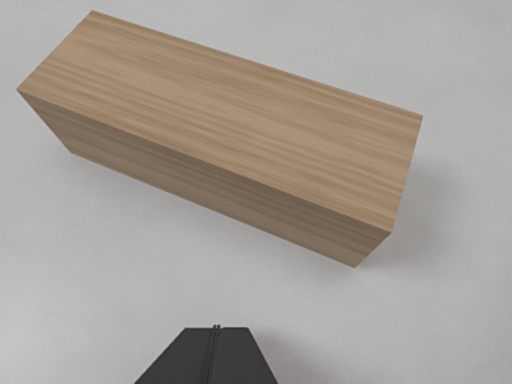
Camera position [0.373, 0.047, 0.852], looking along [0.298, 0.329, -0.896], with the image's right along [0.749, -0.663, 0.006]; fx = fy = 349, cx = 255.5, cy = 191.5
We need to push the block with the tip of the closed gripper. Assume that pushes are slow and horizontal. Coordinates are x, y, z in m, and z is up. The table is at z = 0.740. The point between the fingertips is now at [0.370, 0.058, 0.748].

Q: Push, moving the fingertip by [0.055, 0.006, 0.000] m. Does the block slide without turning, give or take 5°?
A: No.

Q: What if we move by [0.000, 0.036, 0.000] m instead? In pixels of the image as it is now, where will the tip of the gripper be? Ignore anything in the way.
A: [144, 245]

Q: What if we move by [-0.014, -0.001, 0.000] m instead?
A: [177, 380]

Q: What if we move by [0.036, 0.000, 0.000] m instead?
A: [309, 253]

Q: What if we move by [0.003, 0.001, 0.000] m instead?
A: [223, 326]

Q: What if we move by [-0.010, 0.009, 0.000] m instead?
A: [167, 338]

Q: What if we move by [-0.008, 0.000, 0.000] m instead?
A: [194, 359]
